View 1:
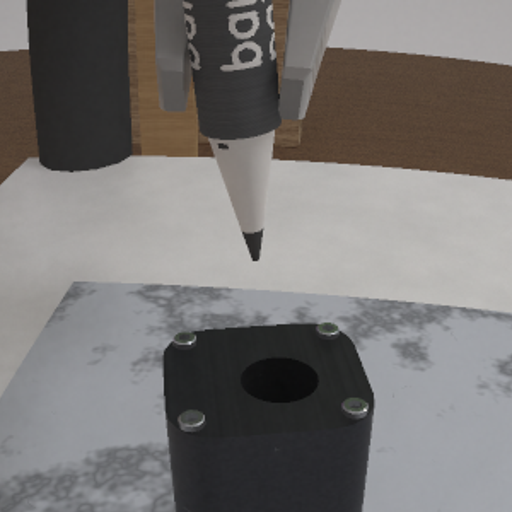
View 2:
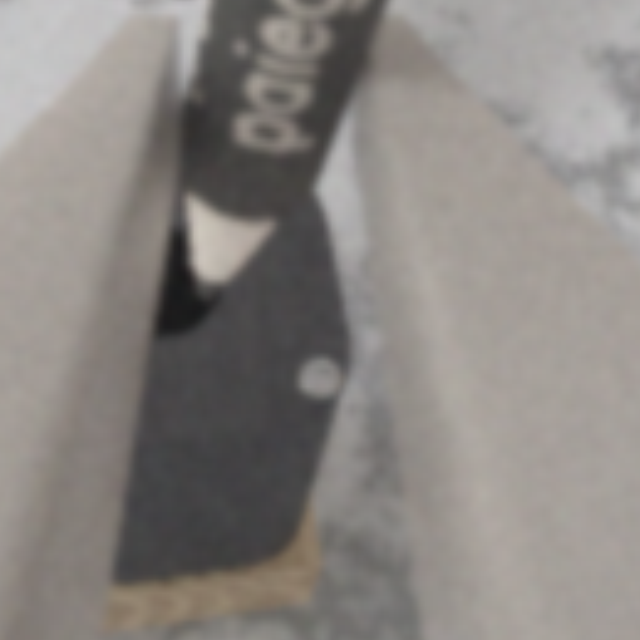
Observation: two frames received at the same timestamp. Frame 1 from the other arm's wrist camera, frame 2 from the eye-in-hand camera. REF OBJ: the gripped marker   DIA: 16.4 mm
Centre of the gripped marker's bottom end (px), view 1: (255, 259)
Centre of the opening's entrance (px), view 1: (279, 379)
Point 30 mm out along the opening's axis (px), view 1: (282, 259)
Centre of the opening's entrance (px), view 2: (162, 280)
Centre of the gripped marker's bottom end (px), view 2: (206, 293)
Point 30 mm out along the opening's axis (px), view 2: (166, 176)
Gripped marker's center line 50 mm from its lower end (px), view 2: (279, 54)
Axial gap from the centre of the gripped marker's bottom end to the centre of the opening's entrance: 23.4 mm
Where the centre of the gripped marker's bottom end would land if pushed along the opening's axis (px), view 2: (199, 367)
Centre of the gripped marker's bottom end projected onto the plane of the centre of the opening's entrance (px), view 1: (255, 347)

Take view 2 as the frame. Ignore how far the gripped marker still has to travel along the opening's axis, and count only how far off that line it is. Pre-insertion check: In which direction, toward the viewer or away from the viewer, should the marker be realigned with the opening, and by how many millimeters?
Away from the viewer, 12.8 mm

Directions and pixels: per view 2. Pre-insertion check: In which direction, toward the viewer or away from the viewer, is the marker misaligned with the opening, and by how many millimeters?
Toward the viewer, 12.8 mm

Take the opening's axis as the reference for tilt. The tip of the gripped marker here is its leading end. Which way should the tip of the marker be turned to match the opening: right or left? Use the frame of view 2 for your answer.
Right

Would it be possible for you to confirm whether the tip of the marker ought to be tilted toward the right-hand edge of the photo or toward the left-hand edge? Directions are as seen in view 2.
It ought to be tilted toward the right-hand edge.

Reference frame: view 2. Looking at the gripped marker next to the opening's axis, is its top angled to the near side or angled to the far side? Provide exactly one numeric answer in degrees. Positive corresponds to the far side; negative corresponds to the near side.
2

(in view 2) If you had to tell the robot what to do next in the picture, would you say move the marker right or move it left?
I'd say move it left.

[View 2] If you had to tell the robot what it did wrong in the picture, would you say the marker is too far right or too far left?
I'd say it's too far right.

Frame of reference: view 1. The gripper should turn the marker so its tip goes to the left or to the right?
So the tip goes to the left.

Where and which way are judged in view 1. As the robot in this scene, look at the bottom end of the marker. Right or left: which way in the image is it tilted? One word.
right
